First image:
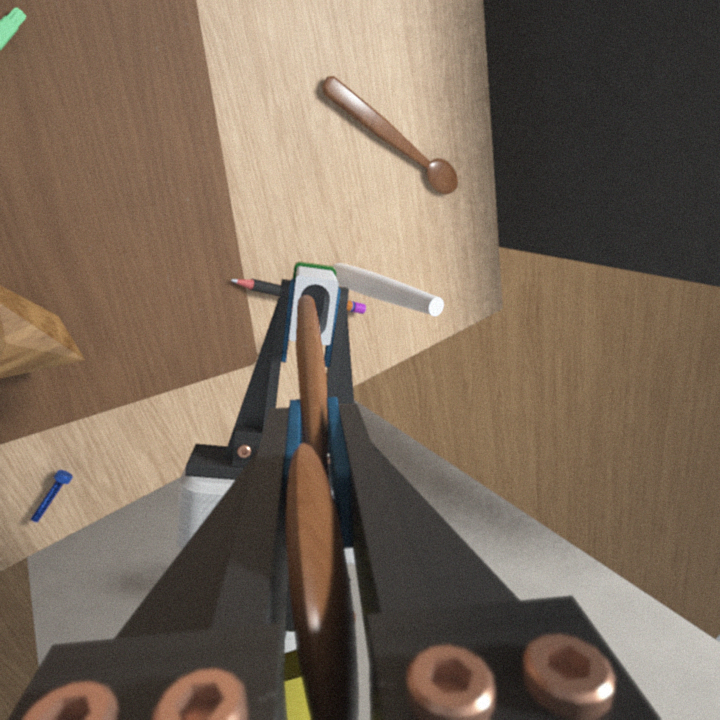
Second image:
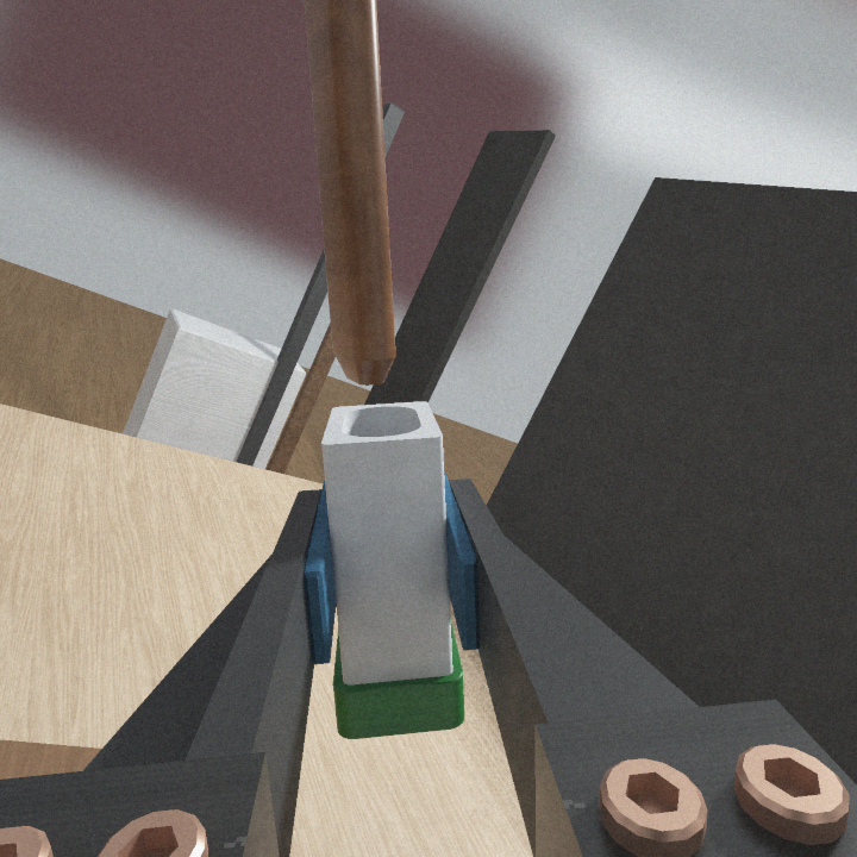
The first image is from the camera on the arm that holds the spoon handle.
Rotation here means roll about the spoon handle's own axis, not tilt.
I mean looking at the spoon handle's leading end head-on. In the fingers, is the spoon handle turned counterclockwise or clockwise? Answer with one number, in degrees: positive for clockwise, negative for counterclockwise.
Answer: +9
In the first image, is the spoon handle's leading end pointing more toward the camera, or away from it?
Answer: Away
